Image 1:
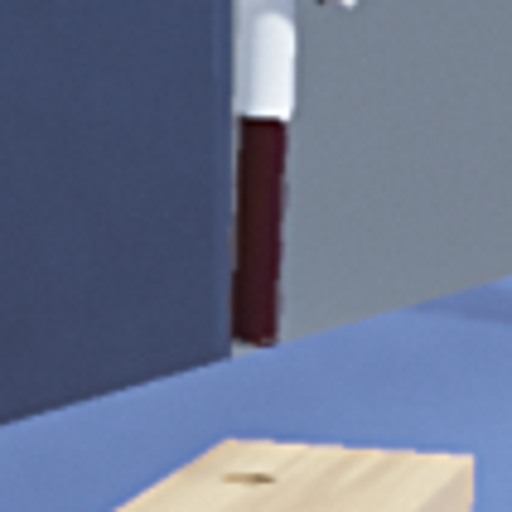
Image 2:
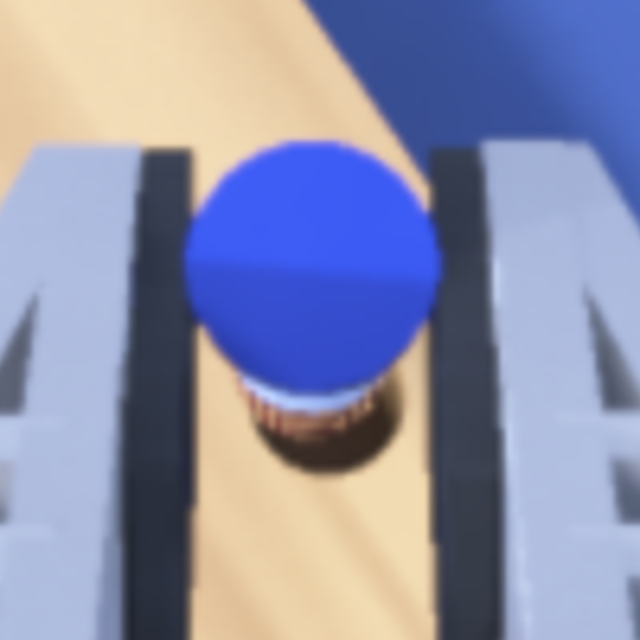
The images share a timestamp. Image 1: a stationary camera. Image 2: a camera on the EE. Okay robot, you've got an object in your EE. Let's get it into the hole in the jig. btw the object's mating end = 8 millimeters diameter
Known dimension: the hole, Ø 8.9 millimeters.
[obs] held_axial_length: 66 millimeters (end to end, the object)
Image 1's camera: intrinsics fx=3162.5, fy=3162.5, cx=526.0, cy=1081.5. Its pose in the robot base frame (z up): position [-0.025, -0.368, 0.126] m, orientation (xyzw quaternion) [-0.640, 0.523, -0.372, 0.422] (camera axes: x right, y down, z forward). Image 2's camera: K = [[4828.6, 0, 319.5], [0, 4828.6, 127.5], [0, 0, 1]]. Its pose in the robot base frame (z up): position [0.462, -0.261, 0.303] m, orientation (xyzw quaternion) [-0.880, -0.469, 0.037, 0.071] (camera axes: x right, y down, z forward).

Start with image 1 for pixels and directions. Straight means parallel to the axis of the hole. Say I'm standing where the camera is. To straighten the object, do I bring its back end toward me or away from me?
Toward

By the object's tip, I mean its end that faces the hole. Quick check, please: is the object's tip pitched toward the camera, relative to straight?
Yes

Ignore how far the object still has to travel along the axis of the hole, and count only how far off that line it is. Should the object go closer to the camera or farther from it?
Farther

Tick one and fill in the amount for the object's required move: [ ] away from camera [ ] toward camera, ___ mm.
Away from camera, 0.6 mm

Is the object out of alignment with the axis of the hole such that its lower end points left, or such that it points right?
left

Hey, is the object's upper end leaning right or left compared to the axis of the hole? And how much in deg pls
right, 2°

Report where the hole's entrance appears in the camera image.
(247, 478)

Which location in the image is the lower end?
(253, 343)

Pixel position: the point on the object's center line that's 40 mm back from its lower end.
(264, 62)

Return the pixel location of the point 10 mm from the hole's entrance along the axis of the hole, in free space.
(247, 412)

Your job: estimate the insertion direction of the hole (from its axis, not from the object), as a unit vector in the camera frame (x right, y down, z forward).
[-0.03, 0.93, 0.37]

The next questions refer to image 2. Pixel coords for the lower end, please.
(309, 362)

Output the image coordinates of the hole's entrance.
(327, 398)

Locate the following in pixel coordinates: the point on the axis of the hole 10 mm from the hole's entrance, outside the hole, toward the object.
(328, 379)

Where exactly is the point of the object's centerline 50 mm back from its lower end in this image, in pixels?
(311, 294)

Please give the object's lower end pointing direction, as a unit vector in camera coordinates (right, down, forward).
[0.00, 0.10, 0.99]

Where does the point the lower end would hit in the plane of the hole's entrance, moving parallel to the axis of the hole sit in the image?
(310, 402)

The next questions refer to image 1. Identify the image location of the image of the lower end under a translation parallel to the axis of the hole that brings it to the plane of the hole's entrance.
(252, 479)

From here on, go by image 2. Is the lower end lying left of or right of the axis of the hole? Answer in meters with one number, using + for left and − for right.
0.0010

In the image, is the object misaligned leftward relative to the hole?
Yes
